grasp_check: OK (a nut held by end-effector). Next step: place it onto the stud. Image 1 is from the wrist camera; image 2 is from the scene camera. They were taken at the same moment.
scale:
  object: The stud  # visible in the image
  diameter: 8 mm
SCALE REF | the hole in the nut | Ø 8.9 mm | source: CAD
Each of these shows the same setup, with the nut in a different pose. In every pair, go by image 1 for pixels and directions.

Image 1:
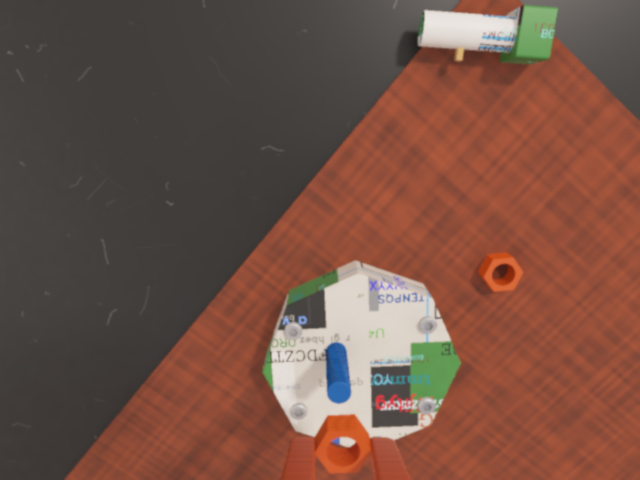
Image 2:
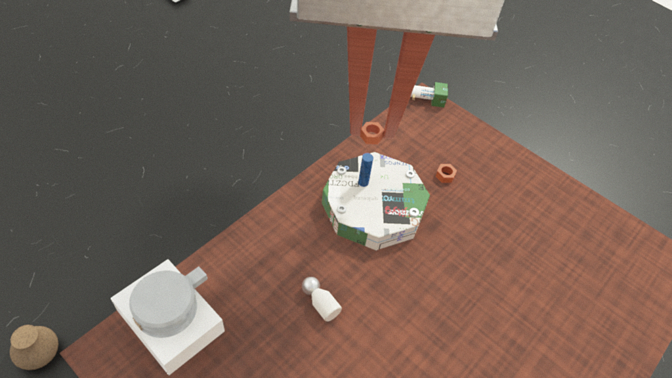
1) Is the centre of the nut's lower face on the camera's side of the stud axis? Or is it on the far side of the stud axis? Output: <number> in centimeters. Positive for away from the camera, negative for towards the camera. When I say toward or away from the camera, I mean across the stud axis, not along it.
0.00
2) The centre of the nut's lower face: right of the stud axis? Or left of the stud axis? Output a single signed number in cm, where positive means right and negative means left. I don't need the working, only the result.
0.00
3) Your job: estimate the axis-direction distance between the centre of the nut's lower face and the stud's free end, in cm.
1.93

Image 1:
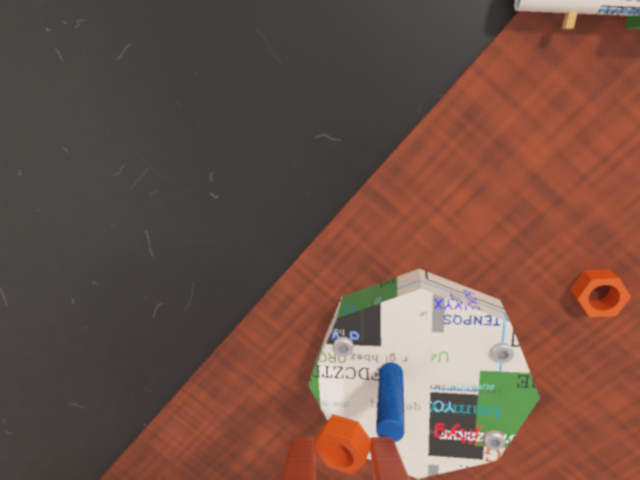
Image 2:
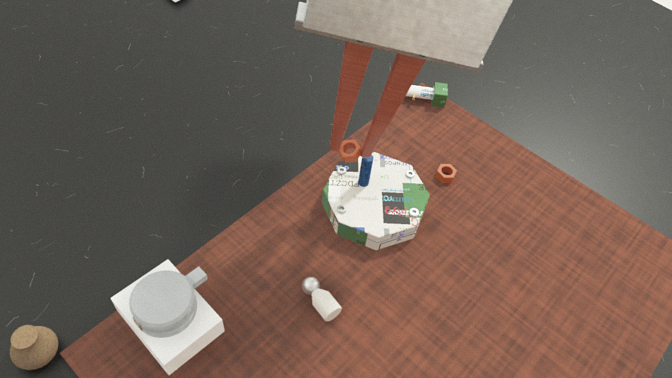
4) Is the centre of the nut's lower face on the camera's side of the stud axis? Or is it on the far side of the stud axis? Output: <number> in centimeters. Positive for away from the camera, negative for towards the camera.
0.07
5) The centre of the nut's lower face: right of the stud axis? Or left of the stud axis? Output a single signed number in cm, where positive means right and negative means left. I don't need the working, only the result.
-1.14
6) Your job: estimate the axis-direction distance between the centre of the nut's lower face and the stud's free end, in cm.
0.21

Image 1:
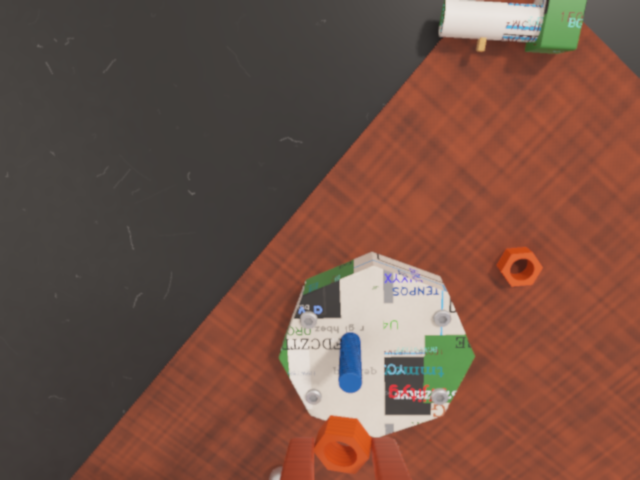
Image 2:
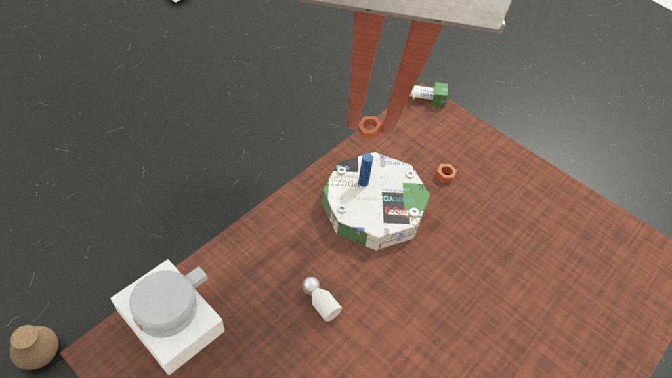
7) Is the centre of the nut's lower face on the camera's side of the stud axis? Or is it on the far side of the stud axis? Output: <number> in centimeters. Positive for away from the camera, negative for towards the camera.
-0.07
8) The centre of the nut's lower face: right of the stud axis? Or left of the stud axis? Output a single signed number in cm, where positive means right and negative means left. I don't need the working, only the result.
-0.13
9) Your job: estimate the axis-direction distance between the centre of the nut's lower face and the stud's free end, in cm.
2.37

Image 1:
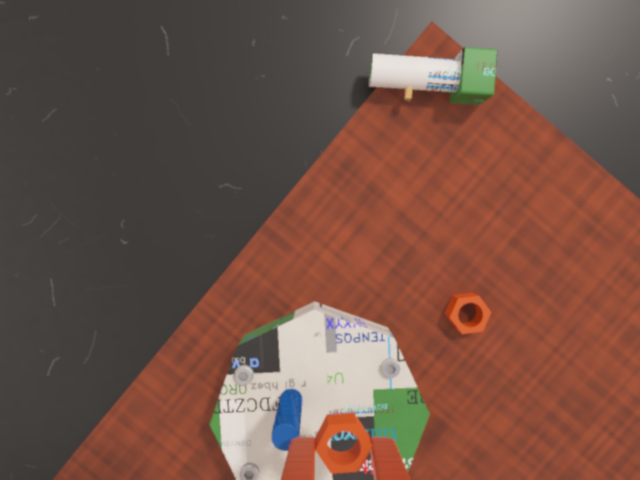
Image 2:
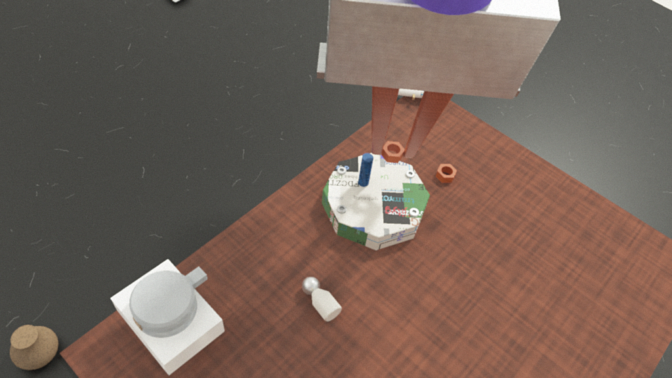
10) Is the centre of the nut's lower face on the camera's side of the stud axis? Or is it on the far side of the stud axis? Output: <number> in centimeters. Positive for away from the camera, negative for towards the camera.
-0.20
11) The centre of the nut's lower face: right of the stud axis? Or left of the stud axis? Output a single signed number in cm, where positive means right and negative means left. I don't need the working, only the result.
1.54
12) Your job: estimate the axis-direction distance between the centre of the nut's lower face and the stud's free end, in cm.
0.19

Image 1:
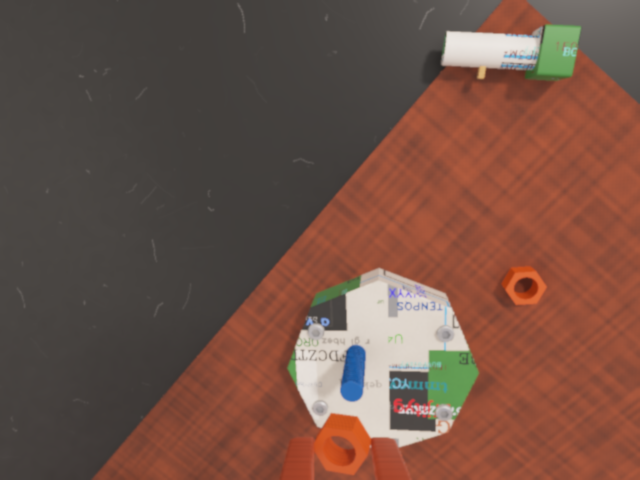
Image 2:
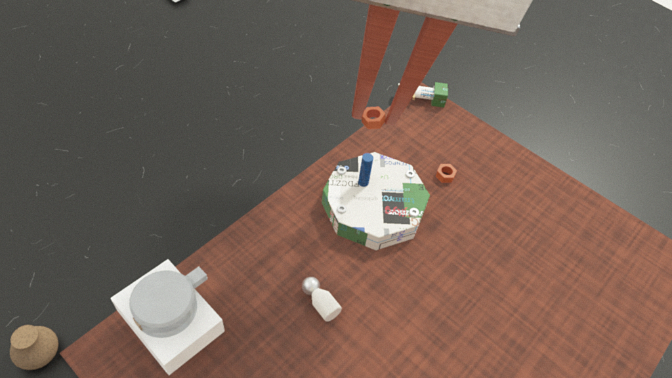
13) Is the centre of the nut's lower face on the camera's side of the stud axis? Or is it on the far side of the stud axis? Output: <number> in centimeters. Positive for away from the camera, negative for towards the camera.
-0.46
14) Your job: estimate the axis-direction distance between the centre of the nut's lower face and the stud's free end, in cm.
2.80

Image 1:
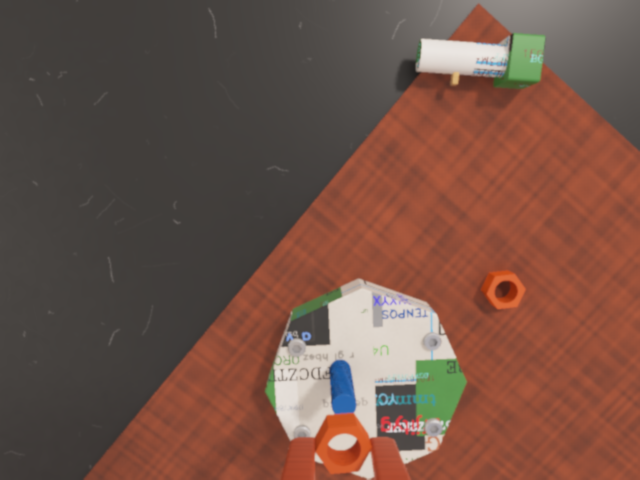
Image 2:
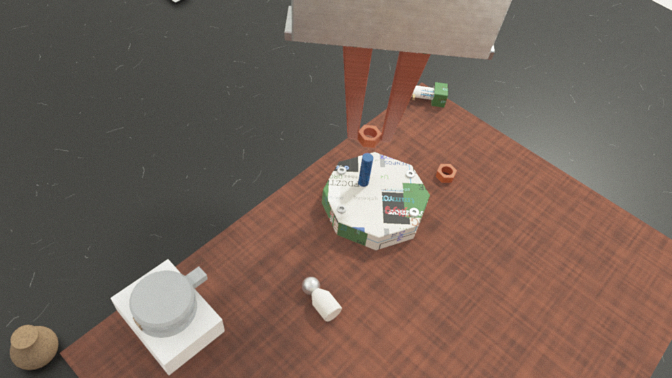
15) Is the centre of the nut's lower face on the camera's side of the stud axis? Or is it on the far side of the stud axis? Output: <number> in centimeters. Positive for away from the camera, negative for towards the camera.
-0.03
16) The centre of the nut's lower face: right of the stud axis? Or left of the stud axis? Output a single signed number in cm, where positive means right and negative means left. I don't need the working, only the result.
-0.16
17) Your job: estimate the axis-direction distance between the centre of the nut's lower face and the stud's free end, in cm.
1.60
